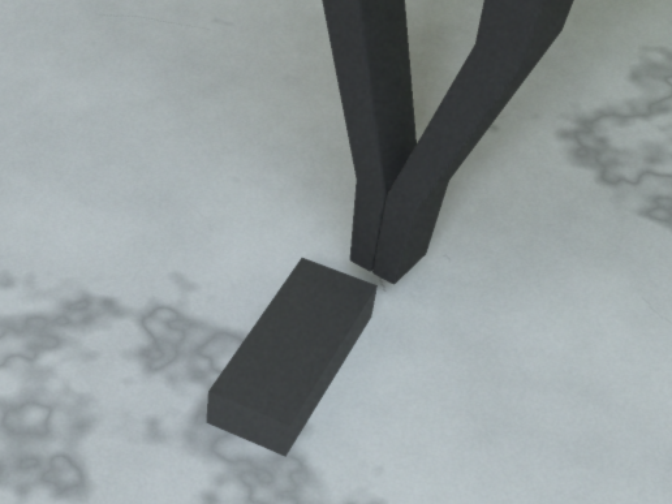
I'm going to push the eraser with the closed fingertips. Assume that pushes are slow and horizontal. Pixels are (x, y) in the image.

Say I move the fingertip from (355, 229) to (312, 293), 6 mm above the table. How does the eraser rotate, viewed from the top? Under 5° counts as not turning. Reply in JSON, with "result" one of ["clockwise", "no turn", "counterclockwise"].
{"result": "no turn"}
